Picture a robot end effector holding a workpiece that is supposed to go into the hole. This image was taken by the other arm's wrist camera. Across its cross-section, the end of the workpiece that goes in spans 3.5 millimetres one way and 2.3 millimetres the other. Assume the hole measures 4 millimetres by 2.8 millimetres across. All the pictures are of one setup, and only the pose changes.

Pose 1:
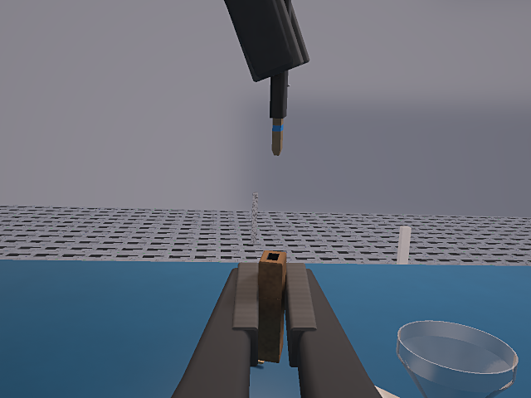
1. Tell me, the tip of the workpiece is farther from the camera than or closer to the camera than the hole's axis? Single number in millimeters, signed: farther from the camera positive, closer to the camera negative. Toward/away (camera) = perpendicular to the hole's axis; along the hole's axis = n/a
+3.2
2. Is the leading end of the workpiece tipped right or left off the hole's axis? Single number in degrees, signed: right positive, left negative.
0
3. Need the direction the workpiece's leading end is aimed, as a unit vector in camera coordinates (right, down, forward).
[-0.02, 0.95, 0.30]

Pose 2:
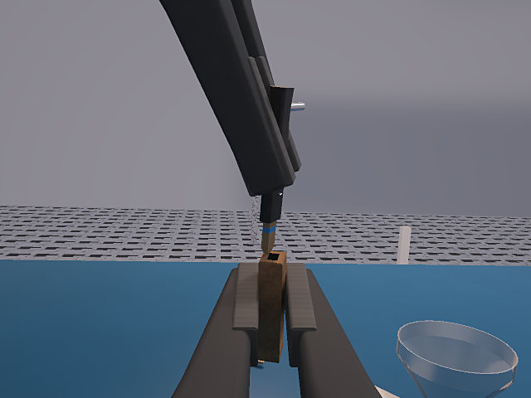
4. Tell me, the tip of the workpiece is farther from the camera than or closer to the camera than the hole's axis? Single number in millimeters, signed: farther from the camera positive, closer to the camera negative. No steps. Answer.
+2.4
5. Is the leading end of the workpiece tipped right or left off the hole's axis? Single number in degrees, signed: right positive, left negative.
-4
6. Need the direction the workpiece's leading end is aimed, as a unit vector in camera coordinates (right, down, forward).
[-0.08, 0.95, 0.30]

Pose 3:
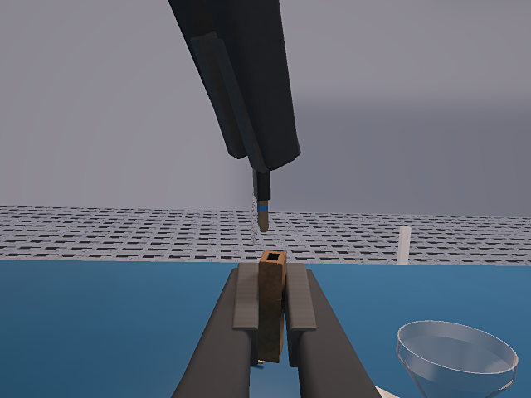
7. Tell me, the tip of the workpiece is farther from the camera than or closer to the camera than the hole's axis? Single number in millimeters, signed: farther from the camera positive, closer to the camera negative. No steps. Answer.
+0.4
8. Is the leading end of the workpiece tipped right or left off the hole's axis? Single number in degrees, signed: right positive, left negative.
+3
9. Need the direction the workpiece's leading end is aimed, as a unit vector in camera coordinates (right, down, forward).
[0.04, 0.95, 0.32]

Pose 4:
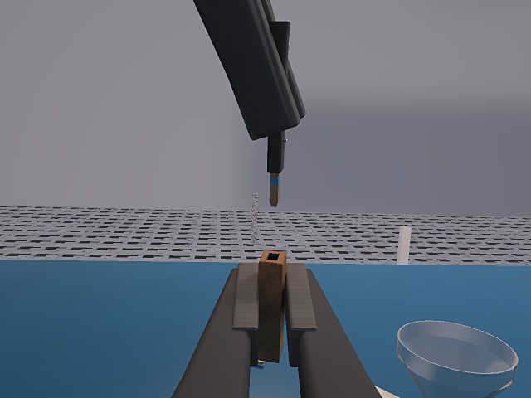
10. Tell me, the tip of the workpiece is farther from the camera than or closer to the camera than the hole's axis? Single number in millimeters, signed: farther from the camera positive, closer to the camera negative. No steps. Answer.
0.0
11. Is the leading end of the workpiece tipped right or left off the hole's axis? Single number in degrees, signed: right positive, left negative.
0
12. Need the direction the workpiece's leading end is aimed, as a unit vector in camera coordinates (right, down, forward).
[-0.02, 0.94, 0.33]

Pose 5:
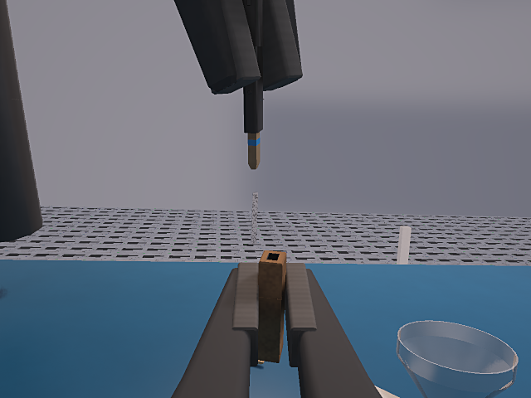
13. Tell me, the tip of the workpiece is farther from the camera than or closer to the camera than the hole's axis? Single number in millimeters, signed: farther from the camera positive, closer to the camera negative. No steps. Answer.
+1.2
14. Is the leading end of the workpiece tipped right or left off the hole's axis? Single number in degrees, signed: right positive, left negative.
+1
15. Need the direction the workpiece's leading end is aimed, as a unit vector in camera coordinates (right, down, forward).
[0.01, 0.94, 0.33]
